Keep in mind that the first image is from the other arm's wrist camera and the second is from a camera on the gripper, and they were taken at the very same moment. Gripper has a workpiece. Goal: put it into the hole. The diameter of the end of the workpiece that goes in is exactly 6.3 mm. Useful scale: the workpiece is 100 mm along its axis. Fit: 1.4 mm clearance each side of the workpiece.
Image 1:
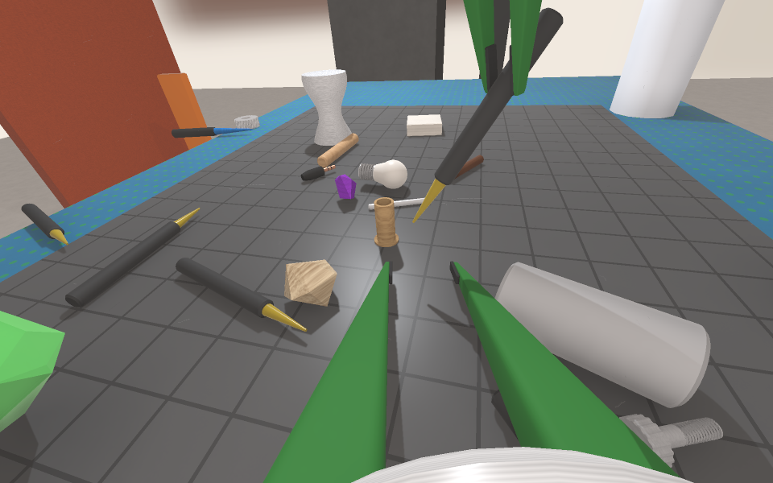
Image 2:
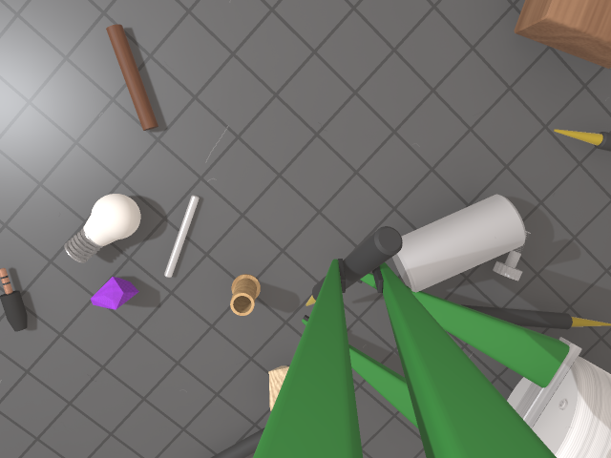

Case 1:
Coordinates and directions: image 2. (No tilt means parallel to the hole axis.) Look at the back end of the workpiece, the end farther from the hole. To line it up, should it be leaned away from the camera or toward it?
Away
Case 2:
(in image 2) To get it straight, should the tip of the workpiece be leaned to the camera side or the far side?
Lean it 31° to the camera side.
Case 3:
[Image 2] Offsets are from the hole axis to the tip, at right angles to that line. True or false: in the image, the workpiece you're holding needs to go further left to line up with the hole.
True
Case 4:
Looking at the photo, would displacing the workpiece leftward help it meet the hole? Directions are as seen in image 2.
Yes
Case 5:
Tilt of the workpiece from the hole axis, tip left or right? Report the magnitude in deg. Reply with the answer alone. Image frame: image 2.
Left, 11 deg
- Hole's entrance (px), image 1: [383, 201]
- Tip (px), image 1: [413, 222]
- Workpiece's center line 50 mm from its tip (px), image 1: [472, 135]
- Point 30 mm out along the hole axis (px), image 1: [380, 153]
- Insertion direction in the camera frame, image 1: [0.06, 0.81, 0.58]
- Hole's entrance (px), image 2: [242, 304]
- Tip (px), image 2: [306, 304]
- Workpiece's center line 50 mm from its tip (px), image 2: [338, 280]
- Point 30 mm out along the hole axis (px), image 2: [237, 327]
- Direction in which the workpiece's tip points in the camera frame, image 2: [-0.25, 0.35, 0.90]
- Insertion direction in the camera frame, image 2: [-0.06, -0.17, 0.98]
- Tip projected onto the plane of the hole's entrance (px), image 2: [306, 303]
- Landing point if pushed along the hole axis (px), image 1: [413, 226]
